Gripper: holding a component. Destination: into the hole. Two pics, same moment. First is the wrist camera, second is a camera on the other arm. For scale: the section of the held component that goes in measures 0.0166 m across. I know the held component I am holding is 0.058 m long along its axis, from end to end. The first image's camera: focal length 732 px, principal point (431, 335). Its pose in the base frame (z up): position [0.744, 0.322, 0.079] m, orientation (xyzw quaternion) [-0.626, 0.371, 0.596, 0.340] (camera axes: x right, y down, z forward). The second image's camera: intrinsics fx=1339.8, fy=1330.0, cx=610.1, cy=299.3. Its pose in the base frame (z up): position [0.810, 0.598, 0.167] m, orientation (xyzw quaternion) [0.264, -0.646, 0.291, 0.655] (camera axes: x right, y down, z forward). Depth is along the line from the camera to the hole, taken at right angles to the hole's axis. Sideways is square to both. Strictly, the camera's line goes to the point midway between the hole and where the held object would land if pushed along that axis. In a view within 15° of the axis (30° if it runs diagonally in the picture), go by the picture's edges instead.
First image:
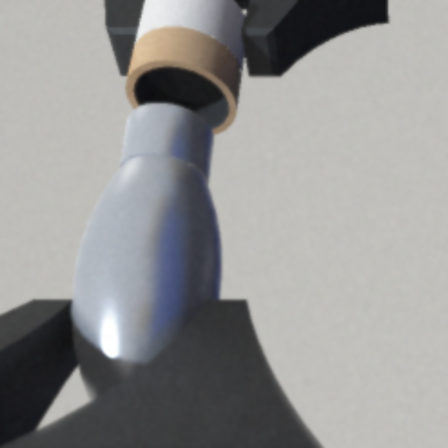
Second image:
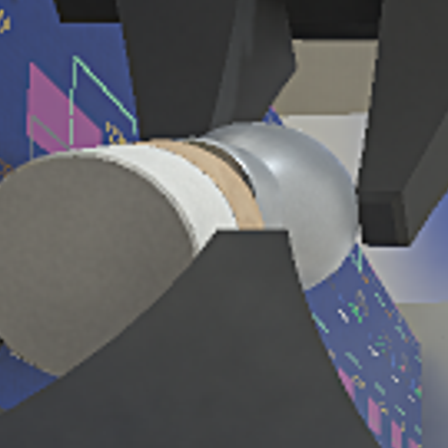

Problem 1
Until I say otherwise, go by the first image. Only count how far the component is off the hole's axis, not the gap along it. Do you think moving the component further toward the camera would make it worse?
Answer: Yes
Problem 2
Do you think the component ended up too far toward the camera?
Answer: Yes
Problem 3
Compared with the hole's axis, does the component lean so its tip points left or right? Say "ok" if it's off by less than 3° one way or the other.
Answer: ok
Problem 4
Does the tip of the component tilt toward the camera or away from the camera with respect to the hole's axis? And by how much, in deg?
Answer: 6° toward
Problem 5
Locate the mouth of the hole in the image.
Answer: (182, 101)
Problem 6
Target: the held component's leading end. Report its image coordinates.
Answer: (171, 127)
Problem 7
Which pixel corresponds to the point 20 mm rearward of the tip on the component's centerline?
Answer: (159, 216)
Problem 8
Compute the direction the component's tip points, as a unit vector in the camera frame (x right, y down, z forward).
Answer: [0.00, -0.94, 0.33]
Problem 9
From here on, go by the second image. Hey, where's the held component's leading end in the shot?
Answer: (190, 206)
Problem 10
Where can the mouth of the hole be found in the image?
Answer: (166, 239)
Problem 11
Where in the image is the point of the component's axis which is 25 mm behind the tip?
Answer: (248, 210)
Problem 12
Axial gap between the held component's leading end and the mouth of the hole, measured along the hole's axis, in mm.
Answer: 9.7 mm
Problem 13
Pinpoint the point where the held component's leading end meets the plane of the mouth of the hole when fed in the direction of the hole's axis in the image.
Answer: (163, 214)
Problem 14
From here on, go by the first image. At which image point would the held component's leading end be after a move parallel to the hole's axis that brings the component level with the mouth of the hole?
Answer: (178, 91)
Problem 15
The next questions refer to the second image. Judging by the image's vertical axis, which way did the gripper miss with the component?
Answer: Up
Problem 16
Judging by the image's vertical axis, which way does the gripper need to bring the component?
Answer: Down
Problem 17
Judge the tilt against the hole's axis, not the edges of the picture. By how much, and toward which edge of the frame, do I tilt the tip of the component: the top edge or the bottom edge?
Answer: 6° toward the bottom edge
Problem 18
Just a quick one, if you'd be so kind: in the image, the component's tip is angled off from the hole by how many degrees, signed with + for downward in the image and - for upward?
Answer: -6°
